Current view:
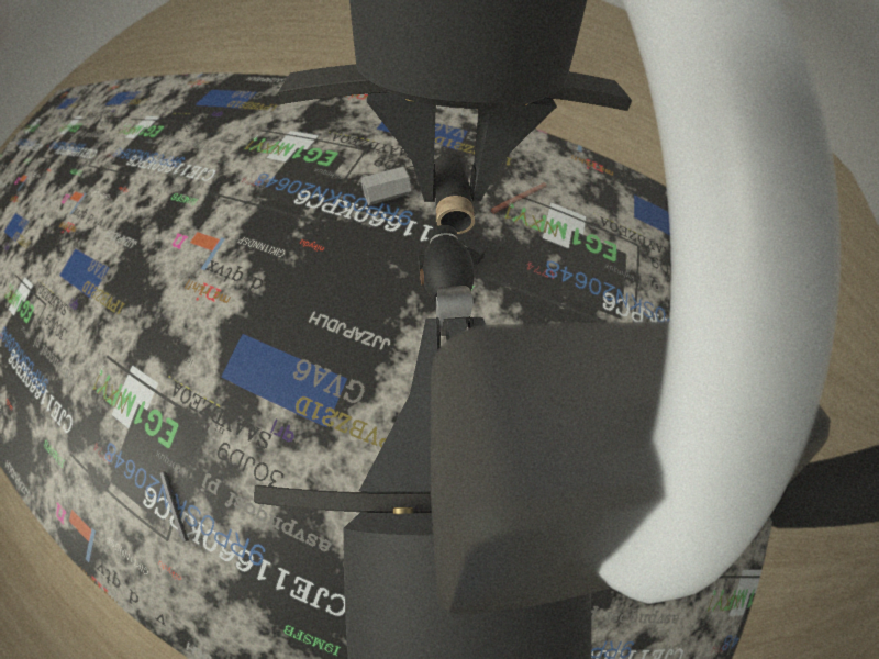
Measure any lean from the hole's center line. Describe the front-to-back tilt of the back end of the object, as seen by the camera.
Leaning away from the camera
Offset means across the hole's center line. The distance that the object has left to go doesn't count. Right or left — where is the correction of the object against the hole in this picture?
Right
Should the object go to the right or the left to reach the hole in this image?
The right
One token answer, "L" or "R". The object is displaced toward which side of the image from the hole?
L
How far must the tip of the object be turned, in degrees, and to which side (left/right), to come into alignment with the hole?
3 degrees, right
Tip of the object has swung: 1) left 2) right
1
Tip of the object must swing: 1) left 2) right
2
